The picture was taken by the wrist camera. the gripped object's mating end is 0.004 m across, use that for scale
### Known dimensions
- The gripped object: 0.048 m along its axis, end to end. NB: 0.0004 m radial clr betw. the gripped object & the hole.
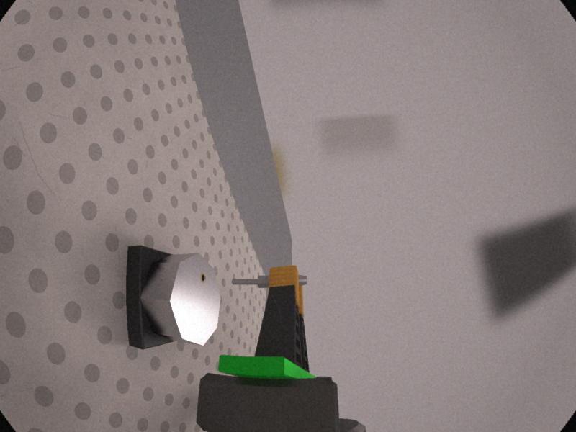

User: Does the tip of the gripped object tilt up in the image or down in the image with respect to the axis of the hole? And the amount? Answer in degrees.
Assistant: 3° up
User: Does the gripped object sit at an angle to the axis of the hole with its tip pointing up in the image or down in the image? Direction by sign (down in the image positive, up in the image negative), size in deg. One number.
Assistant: -3
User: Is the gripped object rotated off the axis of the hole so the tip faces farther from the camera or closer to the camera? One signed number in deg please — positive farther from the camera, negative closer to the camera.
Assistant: -3
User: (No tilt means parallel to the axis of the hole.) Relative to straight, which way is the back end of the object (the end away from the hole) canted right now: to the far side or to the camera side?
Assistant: Far side
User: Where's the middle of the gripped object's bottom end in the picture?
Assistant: [232, 281]
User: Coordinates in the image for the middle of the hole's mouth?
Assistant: [203, 277]
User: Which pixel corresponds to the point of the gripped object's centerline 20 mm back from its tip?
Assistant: [262, 281]
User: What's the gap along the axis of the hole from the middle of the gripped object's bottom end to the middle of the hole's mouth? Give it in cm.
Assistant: 2.32 cm
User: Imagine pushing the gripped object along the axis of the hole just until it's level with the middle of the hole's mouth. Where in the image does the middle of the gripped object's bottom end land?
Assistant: [202, 282]
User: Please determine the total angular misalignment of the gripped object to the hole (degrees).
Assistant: 4
